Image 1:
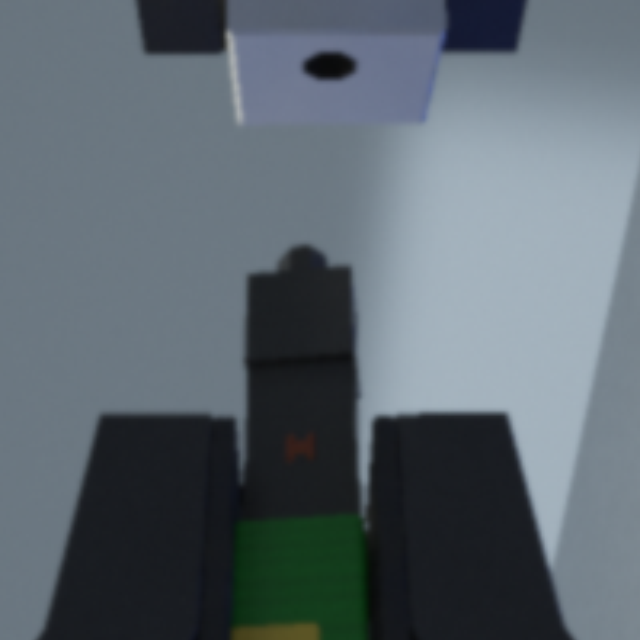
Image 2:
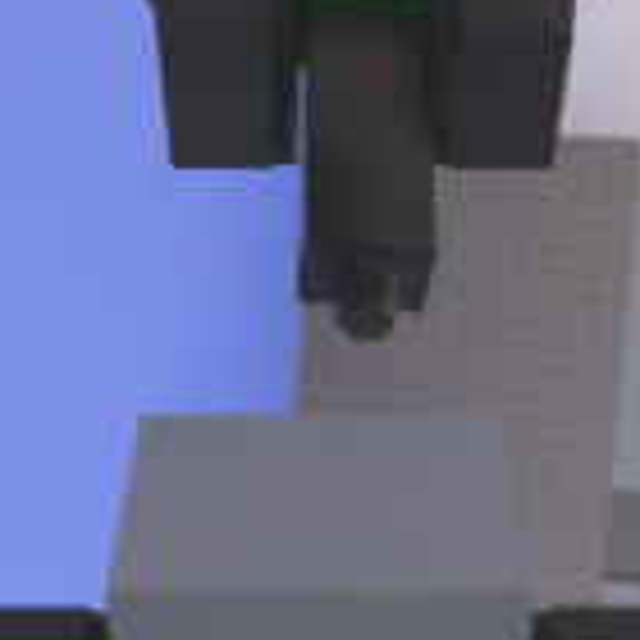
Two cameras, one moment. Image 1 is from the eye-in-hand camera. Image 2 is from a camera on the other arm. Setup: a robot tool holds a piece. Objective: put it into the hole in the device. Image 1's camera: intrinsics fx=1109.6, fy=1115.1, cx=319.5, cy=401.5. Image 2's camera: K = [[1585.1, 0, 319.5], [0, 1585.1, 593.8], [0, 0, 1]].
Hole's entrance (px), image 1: [329, 66]
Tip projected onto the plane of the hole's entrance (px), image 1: [301, 55]
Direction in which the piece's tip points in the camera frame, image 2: [0.00, 0.85, -0.53]
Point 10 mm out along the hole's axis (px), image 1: [331, 148]
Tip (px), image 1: [303, 258]

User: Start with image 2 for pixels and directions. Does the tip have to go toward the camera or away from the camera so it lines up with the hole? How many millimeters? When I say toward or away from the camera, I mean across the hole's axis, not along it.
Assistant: 2.3 mm away

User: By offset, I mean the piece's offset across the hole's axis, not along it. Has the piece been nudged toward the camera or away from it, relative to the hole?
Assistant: Toward it
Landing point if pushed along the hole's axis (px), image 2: [375, 469]
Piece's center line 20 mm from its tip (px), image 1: [303, 409]

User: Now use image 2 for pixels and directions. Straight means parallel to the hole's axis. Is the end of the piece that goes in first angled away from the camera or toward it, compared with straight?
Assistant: away

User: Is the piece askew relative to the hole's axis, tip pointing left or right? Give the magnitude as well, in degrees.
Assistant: 1° left

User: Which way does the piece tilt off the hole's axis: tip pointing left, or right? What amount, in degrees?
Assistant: 1° left
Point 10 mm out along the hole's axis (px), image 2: [327, 431]
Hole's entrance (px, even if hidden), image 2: [328, 500]
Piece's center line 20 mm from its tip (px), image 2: [364, 148]
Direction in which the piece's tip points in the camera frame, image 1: [-0.01, -0.79, 0.61]
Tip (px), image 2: [367, 324]
